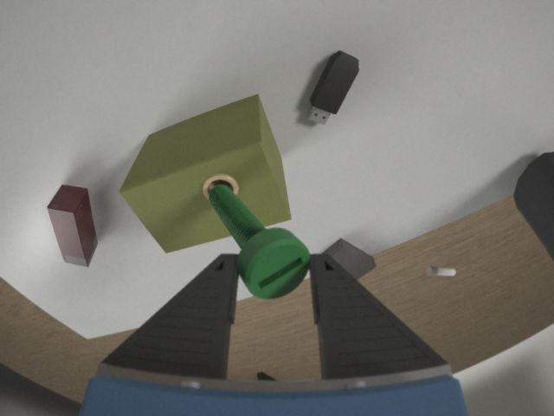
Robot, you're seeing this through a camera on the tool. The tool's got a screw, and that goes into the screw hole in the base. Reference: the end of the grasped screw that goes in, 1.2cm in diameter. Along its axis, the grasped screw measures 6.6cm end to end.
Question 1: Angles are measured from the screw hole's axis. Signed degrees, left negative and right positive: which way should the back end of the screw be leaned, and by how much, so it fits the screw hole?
-19°
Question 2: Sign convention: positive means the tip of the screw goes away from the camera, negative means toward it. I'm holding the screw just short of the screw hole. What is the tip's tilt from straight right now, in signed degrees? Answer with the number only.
18
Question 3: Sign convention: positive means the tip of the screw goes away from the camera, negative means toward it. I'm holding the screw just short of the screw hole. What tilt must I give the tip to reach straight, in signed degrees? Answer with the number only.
-18
